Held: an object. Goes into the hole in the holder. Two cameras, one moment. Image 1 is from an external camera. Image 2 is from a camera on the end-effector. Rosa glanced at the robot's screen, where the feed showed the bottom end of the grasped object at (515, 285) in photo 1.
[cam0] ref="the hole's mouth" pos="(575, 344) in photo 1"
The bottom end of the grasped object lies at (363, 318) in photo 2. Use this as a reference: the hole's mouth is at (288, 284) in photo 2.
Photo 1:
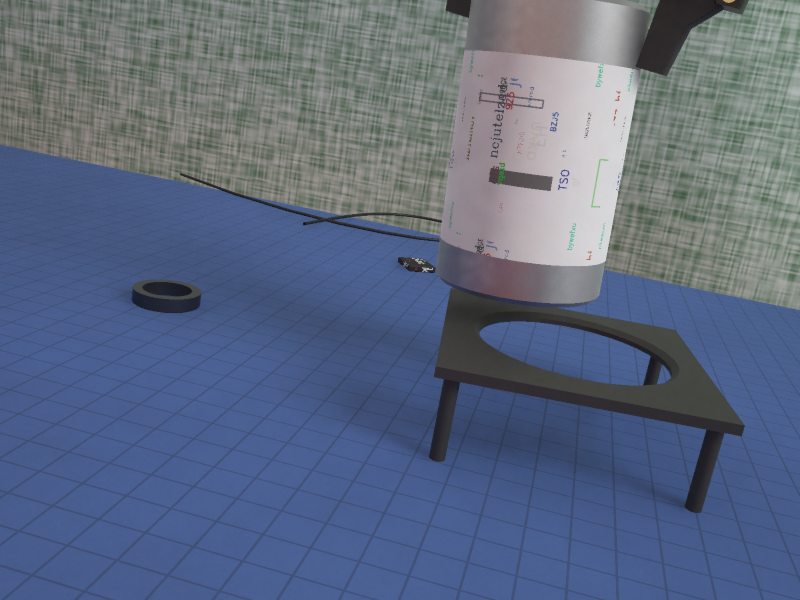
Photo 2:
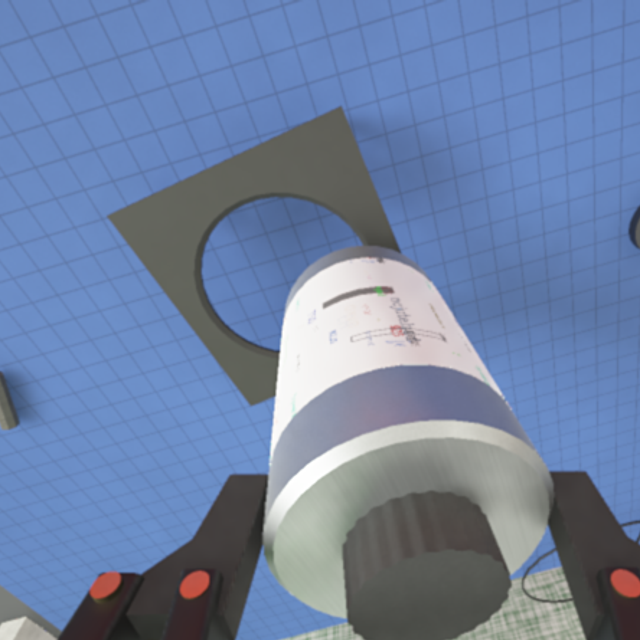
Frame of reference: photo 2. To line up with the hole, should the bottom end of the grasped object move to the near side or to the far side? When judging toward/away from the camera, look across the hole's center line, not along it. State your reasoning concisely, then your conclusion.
Photo 2: leading end at (363, 318), hole at (288, 284)
Photo 1: leading end at (515, 285), hole at (575, 344)
Let g be the gap along the axis, d the offset away from photo 2's camera, and s the offset to the right in photo 2
s ≈ 29.1 mm
In photo 2 it looks 6.0 mm out along the axis: 0.4 g + 0.9 d - 0.18 s = 6.0
In photo 1 it looks 15.8 mm out along the axis: 0.96 g + 0.27 d + 0.09 s = 15.8
Solving: g = 11.7 mm, d = 7.3 mm
Answer: near side

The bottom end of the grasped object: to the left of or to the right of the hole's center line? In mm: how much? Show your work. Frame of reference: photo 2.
Leading end at (363, 318), hole at (288, 284)
Gap along the axis ≈ 11.6 mm
Pushed straight in, it lands at (361, 305)
Its miss has a component of 73.7 px right
Scale that way ≈ 2.53 px/mm
Offset = 73.7 / 2.53 = 29.1 mm
Answer: right, 29.1 mm

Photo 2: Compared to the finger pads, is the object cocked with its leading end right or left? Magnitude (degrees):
left, 10°
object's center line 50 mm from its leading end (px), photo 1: (537, 146)
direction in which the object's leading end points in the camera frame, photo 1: [-0.12, 0.96, 0.25]
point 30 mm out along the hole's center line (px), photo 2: (281, 320)
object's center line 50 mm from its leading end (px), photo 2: (381, 396)
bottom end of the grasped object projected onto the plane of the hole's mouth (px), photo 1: (509, 316)

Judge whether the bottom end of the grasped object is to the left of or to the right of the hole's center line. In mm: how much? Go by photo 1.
left, 24.4 mm

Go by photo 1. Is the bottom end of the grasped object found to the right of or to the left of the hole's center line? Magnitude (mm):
left, 24.4 mm
